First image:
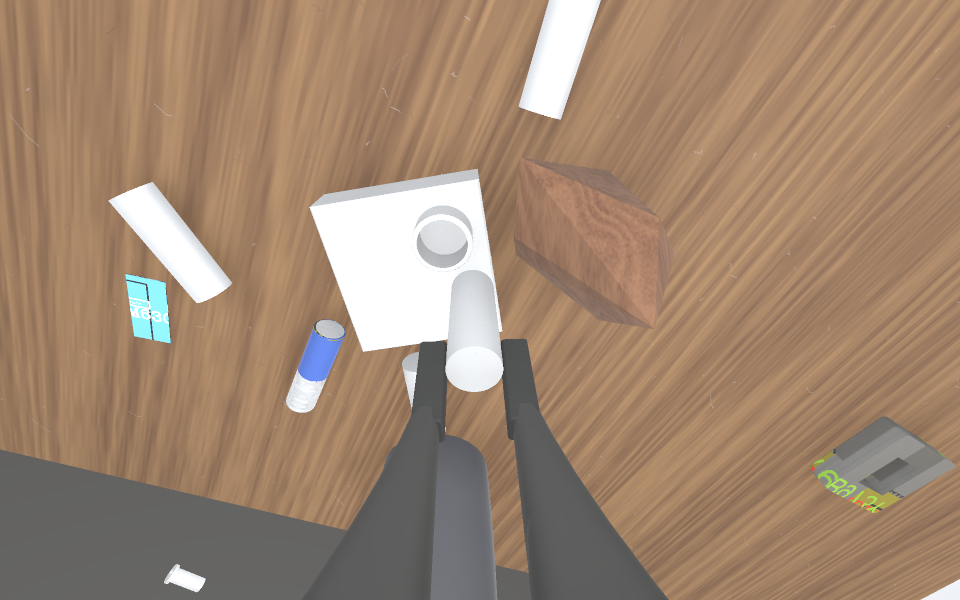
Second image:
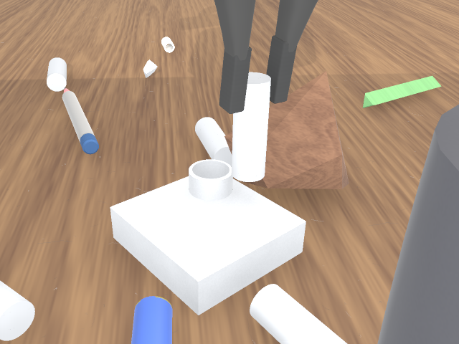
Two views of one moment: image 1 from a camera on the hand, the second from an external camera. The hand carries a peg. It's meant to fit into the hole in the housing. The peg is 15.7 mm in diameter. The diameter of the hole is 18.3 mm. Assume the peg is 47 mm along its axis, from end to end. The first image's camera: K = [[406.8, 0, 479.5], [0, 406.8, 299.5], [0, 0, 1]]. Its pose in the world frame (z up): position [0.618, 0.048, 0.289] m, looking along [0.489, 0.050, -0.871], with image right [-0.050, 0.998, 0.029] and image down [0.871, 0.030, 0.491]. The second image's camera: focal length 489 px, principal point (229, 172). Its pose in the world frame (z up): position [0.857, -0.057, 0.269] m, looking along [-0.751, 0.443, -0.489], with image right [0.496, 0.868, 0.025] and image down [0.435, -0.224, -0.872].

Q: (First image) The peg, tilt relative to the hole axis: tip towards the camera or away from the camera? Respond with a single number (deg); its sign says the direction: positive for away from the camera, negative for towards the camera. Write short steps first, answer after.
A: If it were straight, the peg would be seen about 28° from end-on
It's seen about 28° from end-on
Its back end leans 28 - 28 = 0°
So: 0
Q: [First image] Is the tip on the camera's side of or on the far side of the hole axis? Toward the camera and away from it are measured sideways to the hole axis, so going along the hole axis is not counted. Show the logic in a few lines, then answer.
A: The first image: tip at (472, 288), hole at (442, 244)
The second image: tip at (248, 173), hole at (210, 169)
Let g be the gap along the axis, d the offset away from the first image's camera, and s the offset to the right in the first image
s ≈ 11.7 mm
In the first image it looks 14.4 mm out along the axis: 0.37 g + 0.92 d - 0.1 s = 14.4
In the second image it looks -1.9 mm out along the axis: 0.87 g - 0.43 d + 0.22 s = -1.9
Solving: g = 2.7 mm, d = 15.8 mm
So: far side
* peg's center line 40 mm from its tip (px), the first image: (474, 354)
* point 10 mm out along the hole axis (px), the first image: (440, 255)
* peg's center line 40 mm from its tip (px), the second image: (251, 93)
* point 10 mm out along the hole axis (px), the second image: (210, 151)
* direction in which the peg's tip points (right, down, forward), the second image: [-0.02, 0.87, 0.49]
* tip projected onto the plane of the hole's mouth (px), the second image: (247, 178)
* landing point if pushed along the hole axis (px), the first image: (472, 285)
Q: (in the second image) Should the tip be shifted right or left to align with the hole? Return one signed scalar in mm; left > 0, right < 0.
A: 18.0
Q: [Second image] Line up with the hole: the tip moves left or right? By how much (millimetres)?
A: left, 18.0 mm
